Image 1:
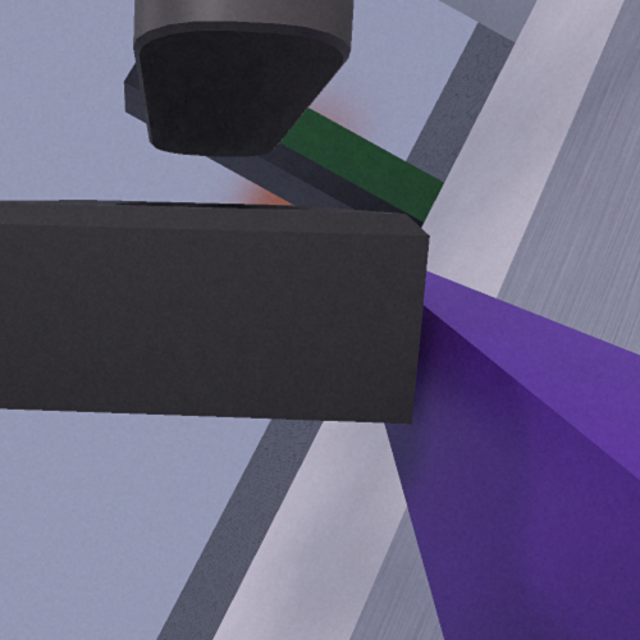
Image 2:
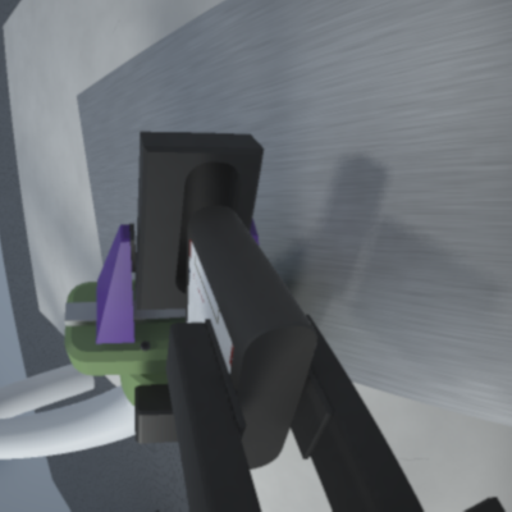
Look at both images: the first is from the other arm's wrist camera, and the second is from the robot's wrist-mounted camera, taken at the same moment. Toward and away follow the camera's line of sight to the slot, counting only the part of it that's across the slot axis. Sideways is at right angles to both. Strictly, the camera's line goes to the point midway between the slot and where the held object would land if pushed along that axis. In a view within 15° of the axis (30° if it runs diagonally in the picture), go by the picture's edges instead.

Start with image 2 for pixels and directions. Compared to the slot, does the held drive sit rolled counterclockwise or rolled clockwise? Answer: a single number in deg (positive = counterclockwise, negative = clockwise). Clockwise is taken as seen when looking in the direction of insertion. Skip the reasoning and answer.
+4
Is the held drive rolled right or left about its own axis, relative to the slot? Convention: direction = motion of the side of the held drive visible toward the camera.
Left
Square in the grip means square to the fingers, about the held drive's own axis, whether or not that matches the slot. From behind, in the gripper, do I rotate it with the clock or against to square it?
with
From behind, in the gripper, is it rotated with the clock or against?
against
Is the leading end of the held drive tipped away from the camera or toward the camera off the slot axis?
Away
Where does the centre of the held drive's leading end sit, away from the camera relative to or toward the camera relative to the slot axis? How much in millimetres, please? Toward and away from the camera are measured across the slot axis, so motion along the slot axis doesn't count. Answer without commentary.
Away, 10 mm
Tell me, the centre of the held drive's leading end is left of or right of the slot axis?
Left
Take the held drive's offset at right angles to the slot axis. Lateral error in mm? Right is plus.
-3 mm
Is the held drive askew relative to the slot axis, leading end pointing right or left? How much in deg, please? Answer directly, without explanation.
Left, 3°
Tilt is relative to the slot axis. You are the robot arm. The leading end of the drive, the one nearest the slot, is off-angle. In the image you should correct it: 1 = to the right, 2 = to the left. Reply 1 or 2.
1
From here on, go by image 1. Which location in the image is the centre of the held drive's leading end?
x=223, y=115
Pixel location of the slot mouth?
x=213, y=204
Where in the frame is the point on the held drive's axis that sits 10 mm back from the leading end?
x=227, y=17
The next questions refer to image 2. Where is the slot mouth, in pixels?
x=206, y=235
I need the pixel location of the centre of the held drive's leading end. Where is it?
x=210, y=276
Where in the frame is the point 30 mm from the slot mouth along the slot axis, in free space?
x=227, y=290
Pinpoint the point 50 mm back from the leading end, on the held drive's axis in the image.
x=253, y=381
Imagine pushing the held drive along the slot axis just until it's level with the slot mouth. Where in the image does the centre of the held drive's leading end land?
x=205, y=260
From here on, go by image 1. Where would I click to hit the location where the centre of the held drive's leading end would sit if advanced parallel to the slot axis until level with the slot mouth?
x=220, y=205
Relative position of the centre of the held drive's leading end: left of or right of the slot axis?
Right
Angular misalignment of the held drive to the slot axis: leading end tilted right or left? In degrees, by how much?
Left, 1°
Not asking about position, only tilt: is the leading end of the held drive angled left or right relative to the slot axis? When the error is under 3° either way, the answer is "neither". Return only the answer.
neither
